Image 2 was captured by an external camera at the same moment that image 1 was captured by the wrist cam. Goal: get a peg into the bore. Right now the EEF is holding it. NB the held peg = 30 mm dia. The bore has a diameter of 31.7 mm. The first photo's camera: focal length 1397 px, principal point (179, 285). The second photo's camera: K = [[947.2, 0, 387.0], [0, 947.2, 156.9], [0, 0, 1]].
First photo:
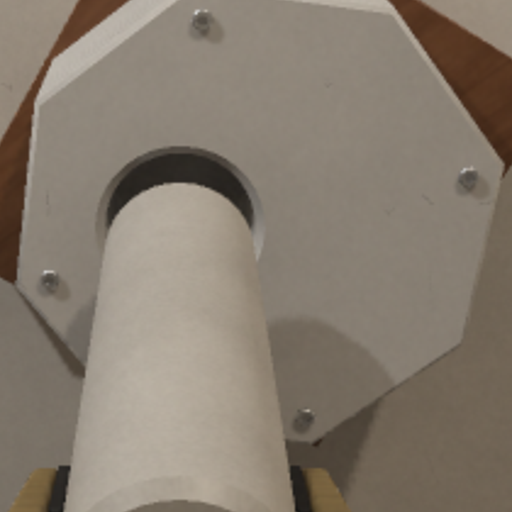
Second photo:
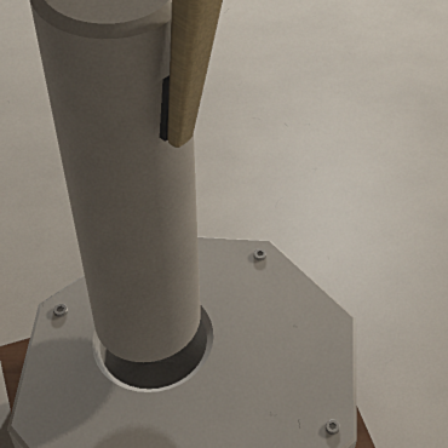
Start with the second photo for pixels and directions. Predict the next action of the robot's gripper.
Shift the peg 0.9 mm to the right and 0.6 mm further from the camera. Then guide it straight in.
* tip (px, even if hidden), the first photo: (179, 251)
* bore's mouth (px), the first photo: (180, 228)
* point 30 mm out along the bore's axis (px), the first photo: (180, 277)
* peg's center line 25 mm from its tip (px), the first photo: (179, 295)
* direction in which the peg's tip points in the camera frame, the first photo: [0.00, -0.35, 0.94]
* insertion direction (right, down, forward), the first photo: [0.00, -0.35, 0.94]
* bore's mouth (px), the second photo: (153, 338)
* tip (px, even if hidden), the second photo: (148, 319)
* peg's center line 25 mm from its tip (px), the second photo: (142, 271)
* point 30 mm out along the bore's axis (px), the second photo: (147, 283)
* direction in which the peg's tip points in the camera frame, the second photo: [-0.13, 0.65, 0.75]
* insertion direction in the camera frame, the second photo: [-0.13, 0.65, 0.75]
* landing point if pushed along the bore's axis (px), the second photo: (150, 340)
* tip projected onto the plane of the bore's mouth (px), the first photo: (179, 233)
